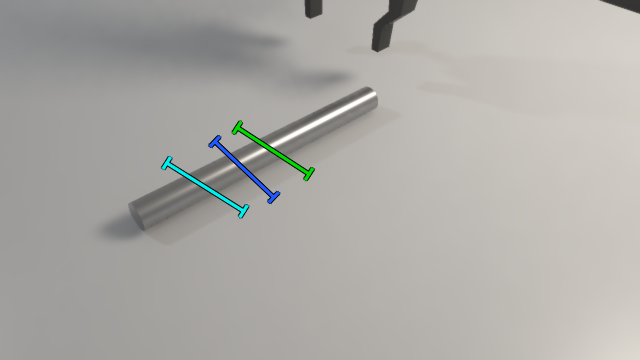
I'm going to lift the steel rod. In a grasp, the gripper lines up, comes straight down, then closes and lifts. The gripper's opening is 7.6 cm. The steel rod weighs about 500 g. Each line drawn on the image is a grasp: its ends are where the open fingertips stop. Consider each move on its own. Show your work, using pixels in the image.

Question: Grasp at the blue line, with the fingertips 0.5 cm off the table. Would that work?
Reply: Open fingertips: (214, 141) and (273, 197)
Way in: clear.
The fingers overlap it by 1.4 cm from their tips.
Width at the pads: 2.0 cm
Once gripped, the pads press on it head-on.
Weight: about 500 g
Center of mass: (268, 149), 2.3 cm horizontally from the middle of where it's gripped
The pads can hold that.
Answer: Yes.

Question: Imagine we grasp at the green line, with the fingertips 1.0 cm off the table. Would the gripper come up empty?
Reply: Open fingertips: (237, 127) and (309, 174)
Way in: clear.
The fingers overlap it by 1.0 cm from their tips.
Width at the pads: 2.0 cm
Once gripped, the pads press on it about 5° from head-on.
Weight: about 500 g
Center of mass: (268, 149), 0.2 cm horizontally from the middle of where it's gripped
The pads can hold that.
Answer: No
